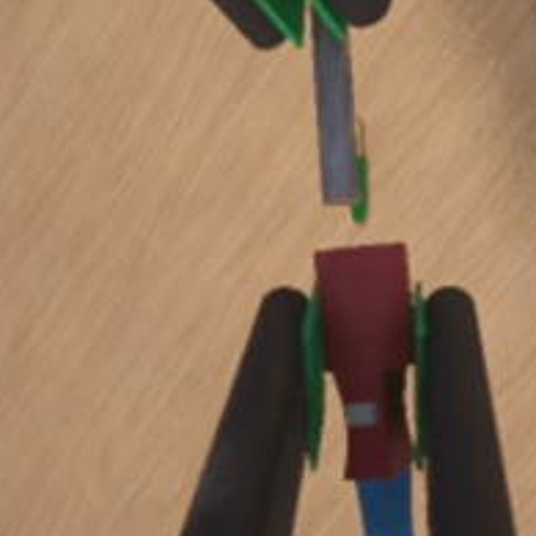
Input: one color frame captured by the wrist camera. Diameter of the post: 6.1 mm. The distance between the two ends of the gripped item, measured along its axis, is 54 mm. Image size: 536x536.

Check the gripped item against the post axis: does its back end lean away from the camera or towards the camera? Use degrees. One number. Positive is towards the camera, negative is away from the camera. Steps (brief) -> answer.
If it were straight, the gripped item would be seen about 80° from end-on
It's seen about 88° from end-on
Its back end leans 88 - 80 = 8° away from the camera, so its leading end points towards the camera
Final answer: -8
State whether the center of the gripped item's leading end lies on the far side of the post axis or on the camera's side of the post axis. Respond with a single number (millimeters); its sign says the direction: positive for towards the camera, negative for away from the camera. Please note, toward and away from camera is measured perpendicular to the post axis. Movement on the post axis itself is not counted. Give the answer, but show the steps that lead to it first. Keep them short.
Leading end at (359, 247), post at (341, 202)
Gap along the axis ≈ 8.2 mm
Pushed straight on, it lands at (355, 192)
Its miss has a component of 8.5 px towards the camera
Scale that way ≈ 1.56 px/mm
Offset = 8.5 / 1.56 = 5.4 mm
Final answer: 5.4
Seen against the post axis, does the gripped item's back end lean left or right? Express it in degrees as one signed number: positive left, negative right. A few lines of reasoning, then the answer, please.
Leading end at (359, 247)
30 mm back along its center line: (380, 449)
If it were straight, that would be at (373, 453)
The difference has a component of 7.2 px right
At about 6.89 px/mm, that's 7.2 / 6.89 = 1.0 mm
Its back end leans asin(1.0 / 30) = 2° that way, so its leading end points left
Final answer: -2
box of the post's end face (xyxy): [321, 197, 361, 206]
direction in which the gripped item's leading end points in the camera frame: [-0.10, -0.99, -0.01]
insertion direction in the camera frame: [-0.08, -0.99, 0.13]
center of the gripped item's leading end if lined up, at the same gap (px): (344, 254)
